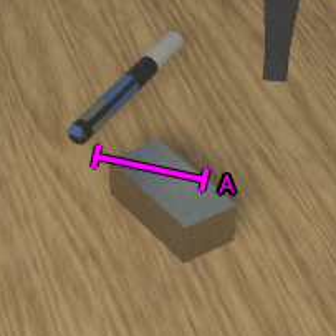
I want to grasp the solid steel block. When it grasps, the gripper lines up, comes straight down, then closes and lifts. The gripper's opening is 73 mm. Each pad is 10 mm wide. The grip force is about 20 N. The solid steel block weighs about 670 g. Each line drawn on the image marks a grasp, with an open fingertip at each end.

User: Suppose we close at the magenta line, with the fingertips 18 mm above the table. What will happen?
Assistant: It slips out as the fingers close.
